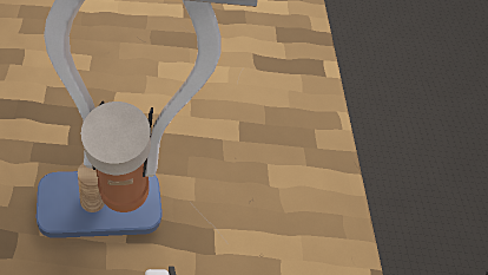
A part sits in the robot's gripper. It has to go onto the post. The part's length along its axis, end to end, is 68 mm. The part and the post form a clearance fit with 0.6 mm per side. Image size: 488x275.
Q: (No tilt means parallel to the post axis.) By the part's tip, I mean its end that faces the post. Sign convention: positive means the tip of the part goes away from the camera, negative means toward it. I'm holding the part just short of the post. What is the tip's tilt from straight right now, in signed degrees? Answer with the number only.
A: 3
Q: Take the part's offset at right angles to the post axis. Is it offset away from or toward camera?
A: Toward
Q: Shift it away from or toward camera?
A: Away
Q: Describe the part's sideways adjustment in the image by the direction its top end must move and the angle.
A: Right, 5°
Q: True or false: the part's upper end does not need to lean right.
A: false
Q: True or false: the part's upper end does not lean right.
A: true
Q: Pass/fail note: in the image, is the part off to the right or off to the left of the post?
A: Off to the right
